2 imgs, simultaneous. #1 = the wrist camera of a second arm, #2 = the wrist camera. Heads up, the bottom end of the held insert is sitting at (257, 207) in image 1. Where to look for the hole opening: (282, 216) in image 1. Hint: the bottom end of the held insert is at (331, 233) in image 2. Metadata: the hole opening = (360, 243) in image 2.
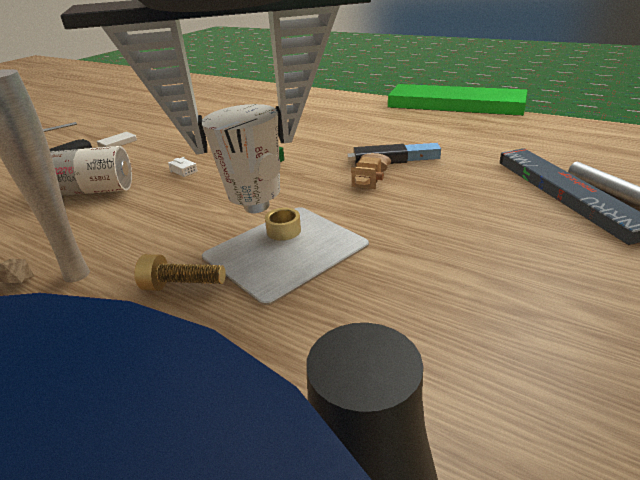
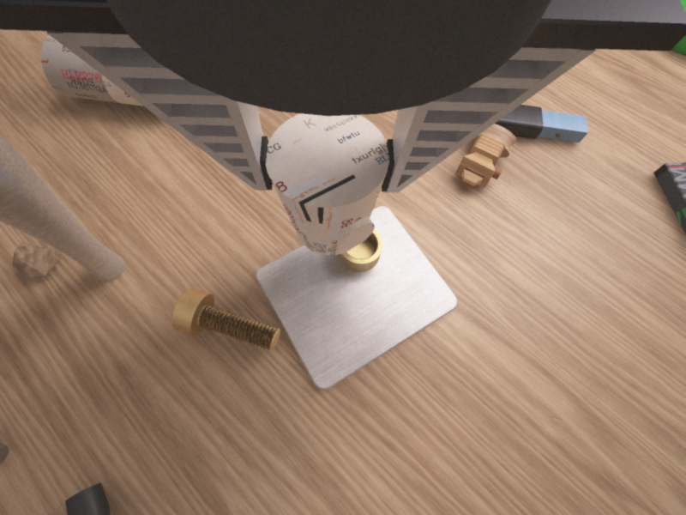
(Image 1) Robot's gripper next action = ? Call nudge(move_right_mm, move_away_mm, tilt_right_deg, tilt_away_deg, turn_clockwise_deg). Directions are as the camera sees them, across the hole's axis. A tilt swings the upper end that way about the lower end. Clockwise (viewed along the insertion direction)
nudge(14.1, 0.2, 2, 0, 0)
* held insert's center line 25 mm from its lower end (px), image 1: (249, 168)
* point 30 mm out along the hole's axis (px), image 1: (276, 170)
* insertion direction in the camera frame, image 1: [0.06, 0.84, 0.54]
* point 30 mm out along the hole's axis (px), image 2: (367, 209)
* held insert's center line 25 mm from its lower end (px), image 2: (329, 204)
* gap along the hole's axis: 0.0081 m
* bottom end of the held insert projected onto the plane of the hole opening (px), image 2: (330, 241)
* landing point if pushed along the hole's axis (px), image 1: (258, 219)

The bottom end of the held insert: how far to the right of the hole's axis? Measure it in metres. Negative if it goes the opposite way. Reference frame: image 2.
-0.0141
